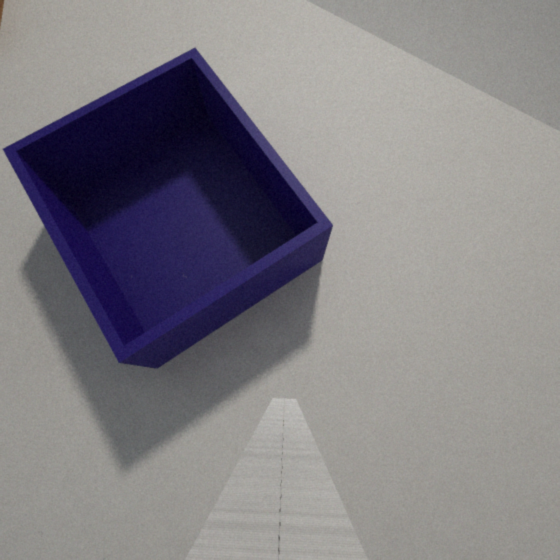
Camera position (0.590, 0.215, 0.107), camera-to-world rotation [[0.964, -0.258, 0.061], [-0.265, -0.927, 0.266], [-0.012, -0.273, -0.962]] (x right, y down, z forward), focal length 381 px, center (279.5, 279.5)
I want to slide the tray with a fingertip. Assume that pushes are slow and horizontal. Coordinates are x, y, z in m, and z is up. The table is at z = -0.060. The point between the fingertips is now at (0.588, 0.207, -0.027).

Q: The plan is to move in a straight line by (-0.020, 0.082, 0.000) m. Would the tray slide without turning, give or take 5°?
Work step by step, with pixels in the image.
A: The push goes from (283, 413) to (177, 210).
In the image, it goes mostly up.
The center of mass is at (179, 214). Projected to the push's height, it's at (166, 193).
The push's line passes through the center of mass.
Pushing up, through the center of mass, slides it with almost no turn.
Answer: Yes
